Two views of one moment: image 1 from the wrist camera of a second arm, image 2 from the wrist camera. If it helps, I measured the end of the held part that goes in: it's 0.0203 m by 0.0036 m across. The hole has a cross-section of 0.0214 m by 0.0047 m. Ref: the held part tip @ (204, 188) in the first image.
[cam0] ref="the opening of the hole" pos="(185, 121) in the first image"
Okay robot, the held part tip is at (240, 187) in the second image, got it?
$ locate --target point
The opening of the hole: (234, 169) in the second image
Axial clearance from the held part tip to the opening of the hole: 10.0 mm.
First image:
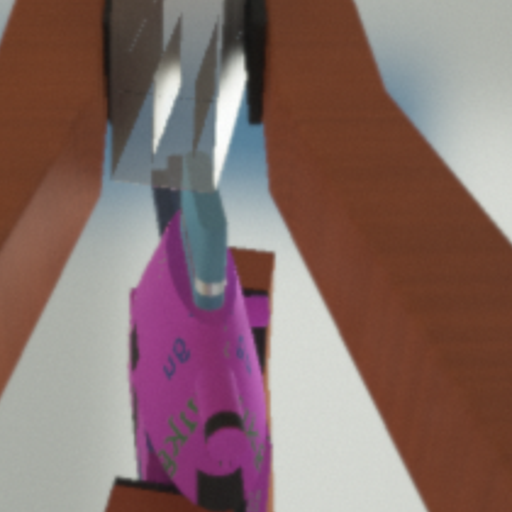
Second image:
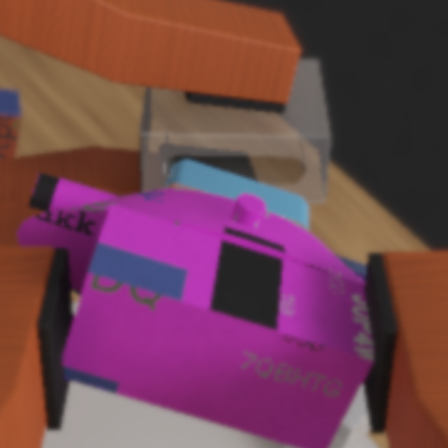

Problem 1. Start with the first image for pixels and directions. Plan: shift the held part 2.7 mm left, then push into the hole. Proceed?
Not yet. Tilt the held part's rear end 5 deg away from the camera, pivoting on its tip. Turn it 17 deg counterclockwise, as seen from its rear end. Then make that move, and push it straight in.

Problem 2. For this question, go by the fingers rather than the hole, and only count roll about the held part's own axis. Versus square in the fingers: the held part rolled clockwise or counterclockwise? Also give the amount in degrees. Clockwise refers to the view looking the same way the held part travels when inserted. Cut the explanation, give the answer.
clockwise, 17 deg
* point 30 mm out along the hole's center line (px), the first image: (178, 312)
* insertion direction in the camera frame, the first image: [0.04, -0.91, -0.42]
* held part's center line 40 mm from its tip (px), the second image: (212, 366)
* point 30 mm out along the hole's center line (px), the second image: (235, 283)
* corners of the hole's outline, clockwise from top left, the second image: (164, 154), (305, 156), (303, 184), (164, 182)
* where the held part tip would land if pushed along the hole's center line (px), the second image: (239, 154)
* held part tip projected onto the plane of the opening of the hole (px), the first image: (207, 121)

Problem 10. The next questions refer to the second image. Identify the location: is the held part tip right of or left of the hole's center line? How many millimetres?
right, 0.8 mm

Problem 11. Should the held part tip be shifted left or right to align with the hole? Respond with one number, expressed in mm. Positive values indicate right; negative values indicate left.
-0.8
